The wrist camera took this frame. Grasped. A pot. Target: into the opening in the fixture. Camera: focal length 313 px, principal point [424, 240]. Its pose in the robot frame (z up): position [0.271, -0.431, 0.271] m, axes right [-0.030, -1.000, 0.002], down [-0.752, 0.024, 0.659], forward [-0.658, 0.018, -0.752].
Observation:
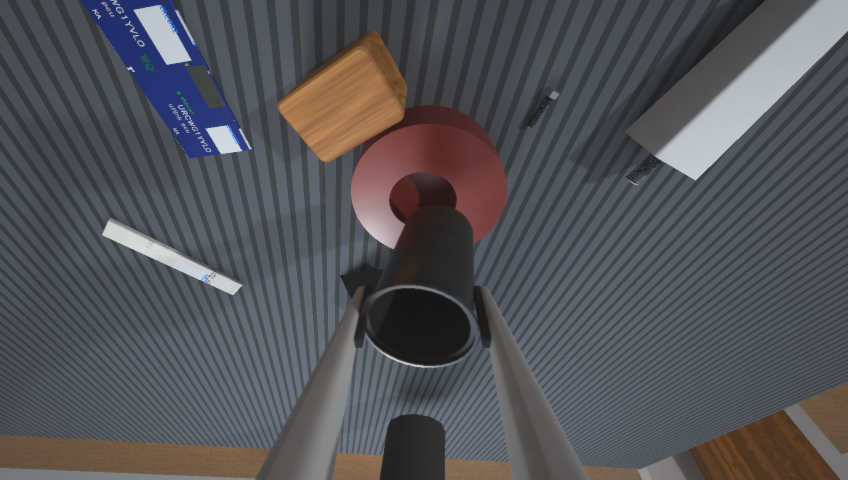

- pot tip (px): [438, 235]
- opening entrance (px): [422, 202]
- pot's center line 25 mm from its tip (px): [431, 268]
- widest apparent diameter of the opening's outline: 67 px
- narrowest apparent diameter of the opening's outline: 56 px
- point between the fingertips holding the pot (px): [422, 289]
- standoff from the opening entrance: 27.6 mm
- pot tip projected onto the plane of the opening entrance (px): [436, 202]
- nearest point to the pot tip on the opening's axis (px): [422, 235]
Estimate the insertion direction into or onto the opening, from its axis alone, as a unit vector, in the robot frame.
[0.00, 0.00, -1.00]
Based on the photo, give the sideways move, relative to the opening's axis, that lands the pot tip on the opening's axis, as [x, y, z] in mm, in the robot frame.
[0.7, 7.3, 0.0]
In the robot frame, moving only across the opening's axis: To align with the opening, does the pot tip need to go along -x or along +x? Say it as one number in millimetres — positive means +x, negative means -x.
0.7
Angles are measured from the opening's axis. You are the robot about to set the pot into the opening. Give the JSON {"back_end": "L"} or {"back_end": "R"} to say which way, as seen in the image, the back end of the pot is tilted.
{"back_end": "L"}
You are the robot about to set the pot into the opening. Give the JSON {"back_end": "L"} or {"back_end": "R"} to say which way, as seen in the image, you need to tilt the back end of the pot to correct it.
{"back_end": "R"}
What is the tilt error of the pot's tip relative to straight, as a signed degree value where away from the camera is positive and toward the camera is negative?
+8°
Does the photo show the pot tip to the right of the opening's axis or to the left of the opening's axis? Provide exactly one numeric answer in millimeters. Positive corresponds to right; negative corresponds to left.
7.3
